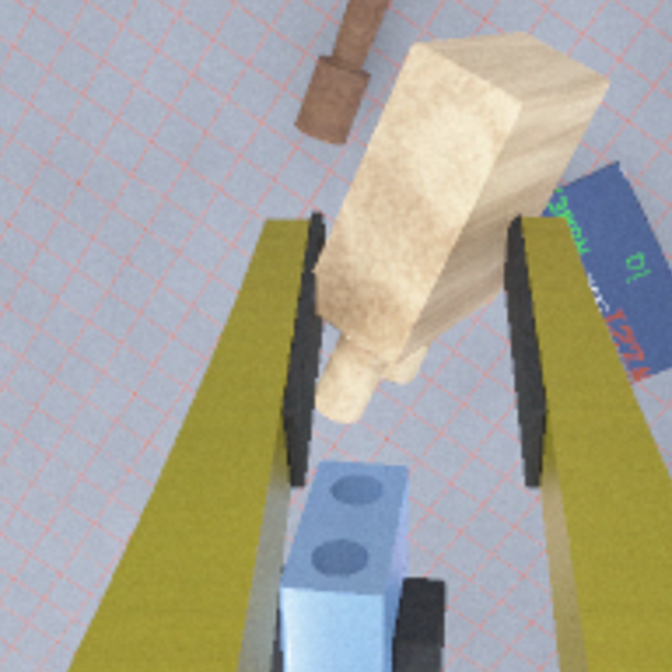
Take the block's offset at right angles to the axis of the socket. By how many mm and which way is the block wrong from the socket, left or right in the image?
2.3 mm right
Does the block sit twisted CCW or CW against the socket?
It sits twisted 22° CW.
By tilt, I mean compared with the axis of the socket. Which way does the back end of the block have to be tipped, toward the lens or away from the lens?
Away from the lens
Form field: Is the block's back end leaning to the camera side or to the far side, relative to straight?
The back end leans 4° to the camera side.
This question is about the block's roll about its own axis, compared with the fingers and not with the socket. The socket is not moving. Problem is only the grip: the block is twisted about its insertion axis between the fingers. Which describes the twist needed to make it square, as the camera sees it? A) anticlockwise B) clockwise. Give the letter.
A
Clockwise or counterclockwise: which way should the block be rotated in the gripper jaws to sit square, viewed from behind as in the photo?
Counterclockwise
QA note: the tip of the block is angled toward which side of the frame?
Left
